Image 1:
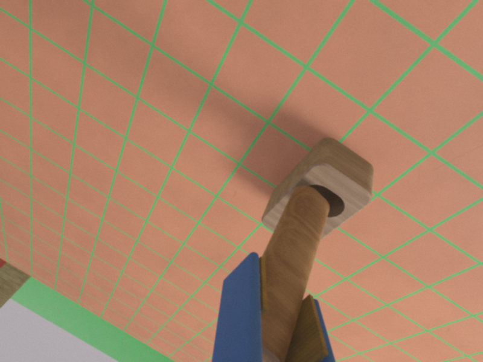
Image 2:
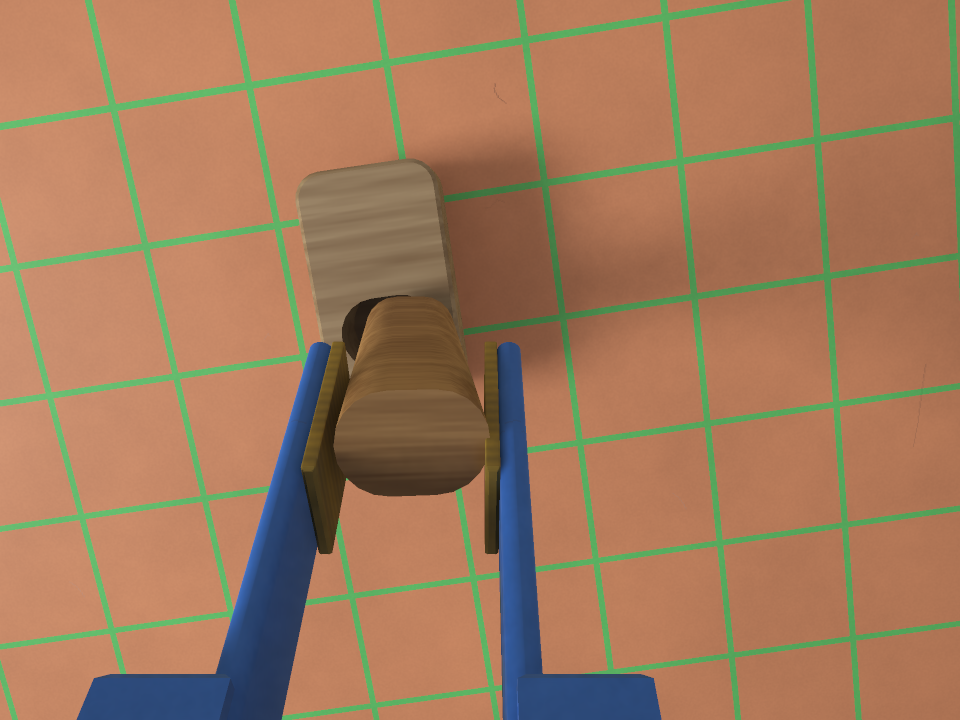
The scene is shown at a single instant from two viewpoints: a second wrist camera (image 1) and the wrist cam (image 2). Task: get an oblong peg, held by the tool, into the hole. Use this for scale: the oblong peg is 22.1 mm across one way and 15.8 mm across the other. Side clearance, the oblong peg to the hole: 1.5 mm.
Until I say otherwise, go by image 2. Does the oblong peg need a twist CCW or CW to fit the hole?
It needs an 8° twist CCW.
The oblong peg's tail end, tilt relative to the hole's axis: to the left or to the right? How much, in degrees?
5 deg right
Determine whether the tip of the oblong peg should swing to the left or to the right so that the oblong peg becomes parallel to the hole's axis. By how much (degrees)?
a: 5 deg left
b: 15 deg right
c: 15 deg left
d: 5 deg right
d
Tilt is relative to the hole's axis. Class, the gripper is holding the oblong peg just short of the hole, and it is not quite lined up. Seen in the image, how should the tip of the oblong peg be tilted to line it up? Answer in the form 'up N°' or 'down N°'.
down 3°
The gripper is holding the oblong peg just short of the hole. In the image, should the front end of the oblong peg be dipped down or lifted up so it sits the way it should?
down
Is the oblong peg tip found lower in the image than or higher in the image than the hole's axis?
higher
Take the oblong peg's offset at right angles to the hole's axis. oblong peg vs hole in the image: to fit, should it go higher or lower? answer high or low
low
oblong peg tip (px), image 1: [310, 202]
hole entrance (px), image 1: [321, 201]
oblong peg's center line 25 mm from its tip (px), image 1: [298, 231]
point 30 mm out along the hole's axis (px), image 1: [312, 242]
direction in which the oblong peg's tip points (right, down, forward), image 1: [0.38, -0.52, 0.77]
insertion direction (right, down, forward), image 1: [0.33, -0.61, 0.72]
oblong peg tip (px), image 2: [410, 327]
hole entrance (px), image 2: [389, 332]
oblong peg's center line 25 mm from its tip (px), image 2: [410, 348]
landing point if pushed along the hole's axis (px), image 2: [411, 325]
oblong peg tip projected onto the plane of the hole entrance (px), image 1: [311, 196]
